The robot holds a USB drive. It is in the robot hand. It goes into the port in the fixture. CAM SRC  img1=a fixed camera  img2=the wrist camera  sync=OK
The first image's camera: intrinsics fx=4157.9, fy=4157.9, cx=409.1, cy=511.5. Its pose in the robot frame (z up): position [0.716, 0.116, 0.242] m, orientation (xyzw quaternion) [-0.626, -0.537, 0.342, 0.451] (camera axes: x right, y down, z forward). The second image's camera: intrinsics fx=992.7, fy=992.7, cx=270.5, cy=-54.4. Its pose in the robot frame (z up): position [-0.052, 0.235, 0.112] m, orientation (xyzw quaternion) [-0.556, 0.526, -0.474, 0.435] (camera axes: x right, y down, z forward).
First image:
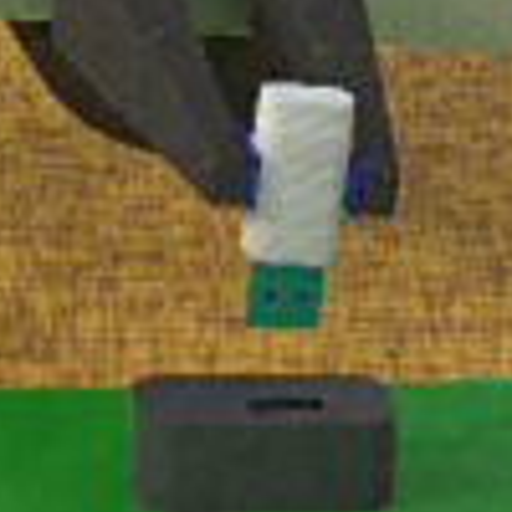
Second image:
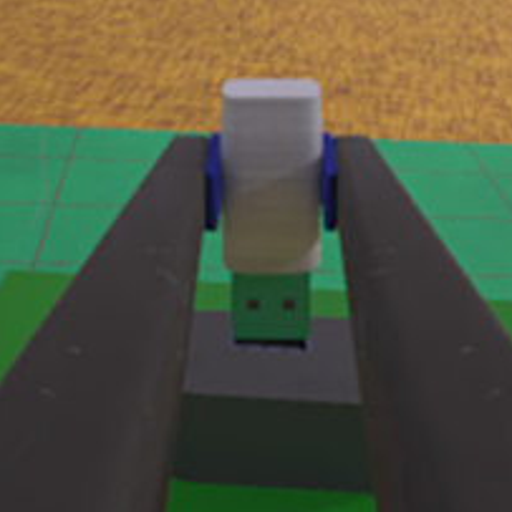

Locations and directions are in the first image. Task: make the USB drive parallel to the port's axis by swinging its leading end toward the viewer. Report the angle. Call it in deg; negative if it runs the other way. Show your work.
If it were straight, the USB drive would be seen about 71° from end-on
It's seen about 71° from end-on
Its back end leans 71 - 71 = 0°
=> 0
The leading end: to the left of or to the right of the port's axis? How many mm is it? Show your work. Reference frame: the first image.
Leading end at (279, 325), port at (286, 405)
Gap along the axis ≈ 9.2 mm
Pushed straight in, it lands at (277, 378)
Its miss has a component of 10.6 px to the left
Scale that way ≈ 6.22 px/mm
Offset = 10.6 / 6.22 = 1.7 mm
=> 1.7 mm left
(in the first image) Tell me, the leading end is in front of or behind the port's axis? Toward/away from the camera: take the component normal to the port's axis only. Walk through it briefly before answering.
The first image: leading end at (279, 325), port at (286, 405)
The second image: leading end at (271, 332), port at (270, 340)
Let g be the gap along the axis, d the offset away from the first image's camera, and s the offset to the right in the first image
s ≈ -1.7 mm
In the first image it looks 13.0 mm out along the axis: 0.94 g + 0.34 d = 13.0
In the second image it looks 1.2 mm out along the axis: 0.85 g - 0.52 d + 0.07 s = 1.2
Solving: g = 9.3 mm, d = 12.6 mm
=> Behind
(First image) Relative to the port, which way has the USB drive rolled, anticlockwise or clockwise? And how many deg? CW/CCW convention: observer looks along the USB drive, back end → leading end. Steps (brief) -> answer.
Across its leading end, its midline runs from (243, 323) to (315, 327)
Matched to the port, that would run from (243, 323) to (315, 327)
So it's rolled about 0°
=> 0 degrees
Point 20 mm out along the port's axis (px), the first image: (292, 286)
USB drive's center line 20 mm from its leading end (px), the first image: (294, 207)
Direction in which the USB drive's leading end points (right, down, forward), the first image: [-0.13, 0.92, 0.36]
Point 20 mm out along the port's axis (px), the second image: (278, 229)
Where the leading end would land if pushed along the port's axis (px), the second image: (266, 386)
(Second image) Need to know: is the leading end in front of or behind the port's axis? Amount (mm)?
12.8 mm in front
